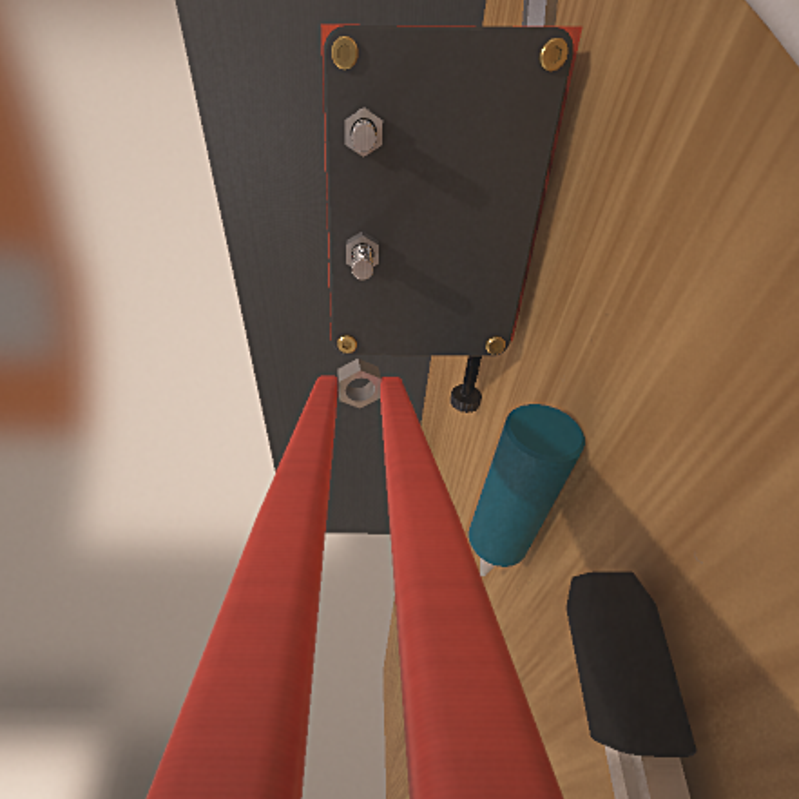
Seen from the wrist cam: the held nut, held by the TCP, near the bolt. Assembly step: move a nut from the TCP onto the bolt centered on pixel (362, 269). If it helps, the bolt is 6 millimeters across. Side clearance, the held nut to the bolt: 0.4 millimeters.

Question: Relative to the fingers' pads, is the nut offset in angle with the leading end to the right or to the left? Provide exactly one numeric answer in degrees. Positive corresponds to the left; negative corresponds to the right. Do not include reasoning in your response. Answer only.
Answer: 7

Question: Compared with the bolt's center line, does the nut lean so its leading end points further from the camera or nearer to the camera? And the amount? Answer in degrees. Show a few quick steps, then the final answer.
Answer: Leading end at (357,376)
10 mm back along its center line: (362,403)
If it were straight, that would be at (357,401)
The difference has a component of 2.7 px further from the camera
At about 3.67 px/mm, that's 2.7 / 3.67 = 0.7 mm
Its back end leans asin(0.7 / 10) = 4° that way, so its leading end points nearer to the camera
So: 4° nearer

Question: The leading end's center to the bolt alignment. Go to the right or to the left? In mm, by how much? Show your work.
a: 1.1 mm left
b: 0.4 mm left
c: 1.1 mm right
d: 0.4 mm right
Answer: Leading end at (357,376), bolt at (362,269)
Gap along the axis ≈ 30.0 mm
Pushed straight on, it lands at (358,321)
Its miss has a component of 3.8 px to the left
Scale that way ≈ 3.52 px/mm
Offset = 3.8 / 3.52 = 1.1 mm
So: c

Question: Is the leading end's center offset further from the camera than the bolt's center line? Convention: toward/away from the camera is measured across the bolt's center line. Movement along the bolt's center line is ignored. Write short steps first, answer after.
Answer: Leading end at (357,376), bolt at (362,269)
Gap along the axis ≈ 30.0 mm
Pushed straight on, it lands at (358,321)
Its miss has a component of 51.9 px further from the camera
Scale that way ≈ 3.32 px/mm
Offset = 51.9 / 3.32 = 15.6 mm
So: Yes
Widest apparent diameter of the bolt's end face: 21 px
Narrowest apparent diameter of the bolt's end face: 20 px
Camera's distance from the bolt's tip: 12.9 cm
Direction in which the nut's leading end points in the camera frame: [-0.12, -0.62, 0.78]
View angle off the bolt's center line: 19°
